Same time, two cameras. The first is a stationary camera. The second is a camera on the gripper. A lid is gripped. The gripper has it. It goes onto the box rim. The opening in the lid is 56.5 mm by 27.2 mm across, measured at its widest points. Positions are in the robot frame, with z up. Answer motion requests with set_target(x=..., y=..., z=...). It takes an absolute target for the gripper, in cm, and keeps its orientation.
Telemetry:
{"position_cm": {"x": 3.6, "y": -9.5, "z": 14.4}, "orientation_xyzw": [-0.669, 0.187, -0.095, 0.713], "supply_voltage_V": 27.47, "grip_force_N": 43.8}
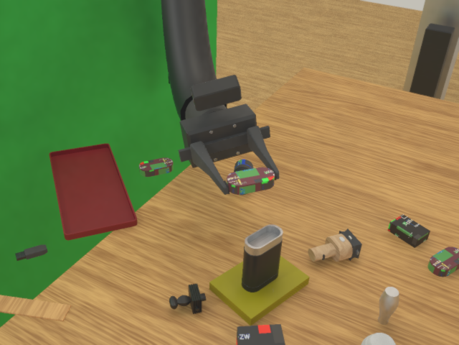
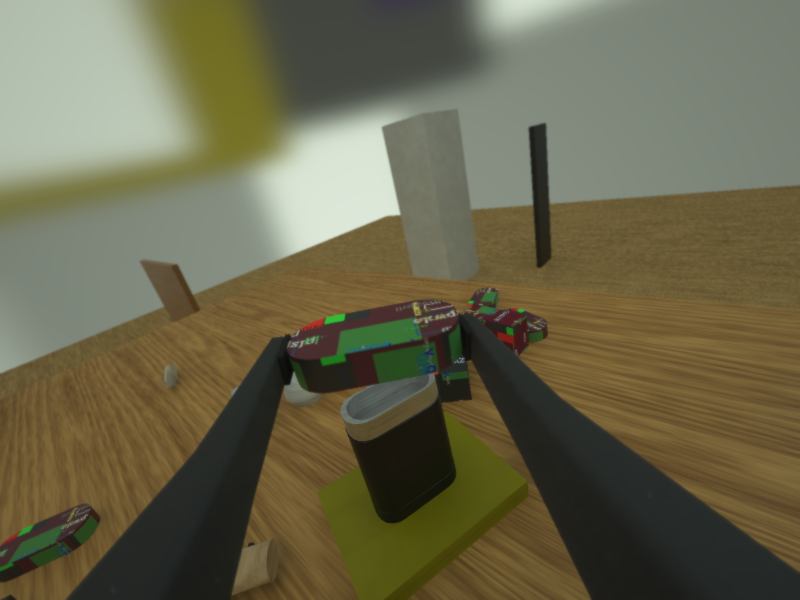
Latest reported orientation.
[-0.669, 0.187, -0.095, 0.713]
